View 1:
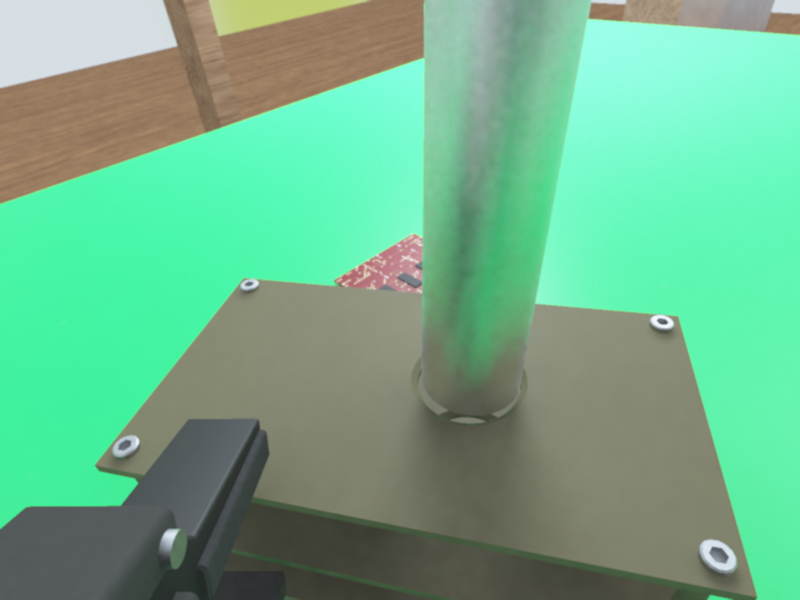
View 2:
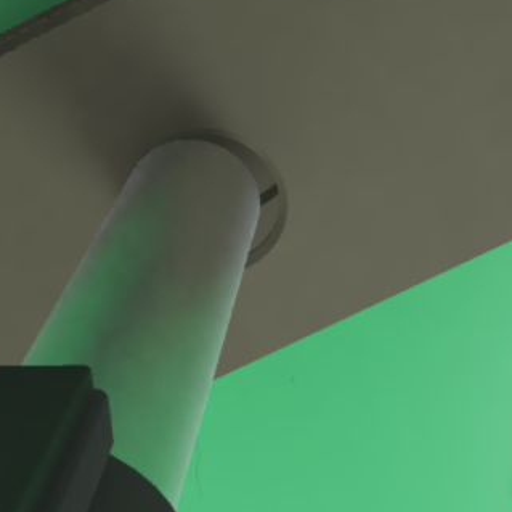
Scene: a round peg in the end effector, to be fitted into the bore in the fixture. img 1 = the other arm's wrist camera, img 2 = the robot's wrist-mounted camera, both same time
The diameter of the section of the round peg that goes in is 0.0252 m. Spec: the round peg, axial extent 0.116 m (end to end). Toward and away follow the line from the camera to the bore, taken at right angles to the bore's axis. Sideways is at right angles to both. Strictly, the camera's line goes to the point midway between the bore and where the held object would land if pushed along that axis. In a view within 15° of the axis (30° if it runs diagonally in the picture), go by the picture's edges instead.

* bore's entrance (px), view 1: (468, 378)
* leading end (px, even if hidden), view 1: (469, 382)
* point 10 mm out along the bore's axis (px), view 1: (468, 351)
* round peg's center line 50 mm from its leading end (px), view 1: (486, 208)
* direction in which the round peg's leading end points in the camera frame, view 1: [0.02, 0.79, 0.61]
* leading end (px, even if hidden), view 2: (195, 196)
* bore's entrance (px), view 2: (208, 203)
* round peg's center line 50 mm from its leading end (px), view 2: (134, 341)
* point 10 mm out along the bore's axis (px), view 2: (200, 225)
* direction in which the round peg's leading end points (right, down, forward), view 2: [0.01, -0.35, 0.94]
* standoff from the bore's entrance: 1.9 mm
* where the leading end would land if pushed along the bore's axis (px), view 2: (197, 192)
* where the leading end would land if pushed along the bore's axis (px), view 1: (469, 387)

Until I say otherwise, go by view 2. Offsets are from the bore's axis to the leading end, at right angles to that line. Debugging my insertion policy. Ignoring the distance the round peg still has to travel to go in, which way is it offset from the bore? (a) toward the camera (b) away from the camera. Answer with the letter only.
a

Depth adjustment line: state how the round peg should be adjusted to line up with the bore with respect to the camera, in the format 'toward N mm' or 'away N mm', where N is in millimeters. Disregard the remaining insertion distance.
away 1.4 mm

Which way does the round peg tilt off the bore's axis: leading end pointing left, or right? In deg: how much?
right, 0.8°

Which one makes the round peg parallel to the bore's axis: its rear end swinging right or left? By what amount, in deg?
right, 0.8°

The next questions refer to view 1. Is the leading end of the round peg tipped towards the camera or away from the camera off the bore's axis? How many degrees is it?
towards, 1.1°

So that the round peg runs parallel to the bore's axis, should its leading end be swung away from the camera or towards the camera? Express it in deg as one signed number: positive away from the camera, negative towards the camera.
1.1
